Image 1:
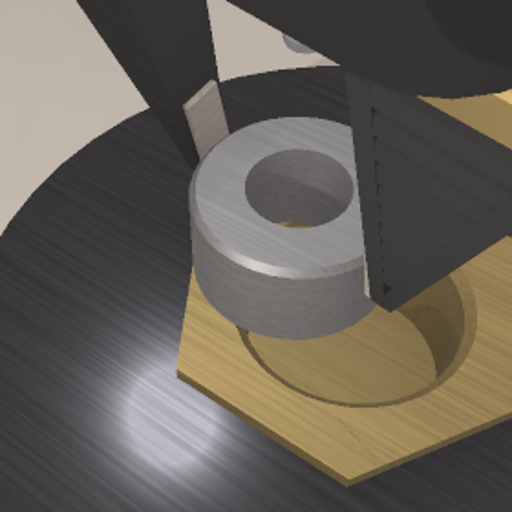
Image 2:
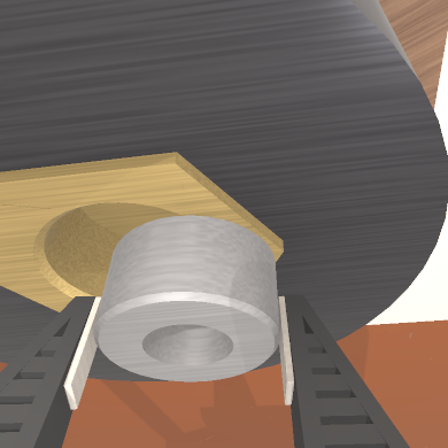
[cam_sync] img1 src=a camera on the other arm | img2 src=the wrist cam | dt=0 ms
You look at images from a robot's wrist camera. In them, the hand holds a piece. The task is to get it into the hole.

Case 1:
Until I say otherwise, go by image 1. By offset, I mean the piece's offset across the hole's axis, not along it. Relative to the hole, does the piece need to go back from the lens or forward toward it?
Forward toward the lens, 6.9 mm.
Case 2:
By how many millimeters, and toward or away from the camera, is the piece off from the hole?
6.9 mm away from the camera.
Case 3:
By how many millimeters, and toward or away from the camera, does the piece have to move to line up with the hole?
6.9 mm toward the camera.
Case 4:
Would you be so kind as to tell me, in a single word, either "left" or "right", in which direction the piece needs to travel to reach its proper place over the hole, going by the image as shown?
right
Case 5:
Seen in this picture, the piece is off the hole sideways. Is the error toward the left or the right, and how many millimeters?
Toward the left, 12.5 mm
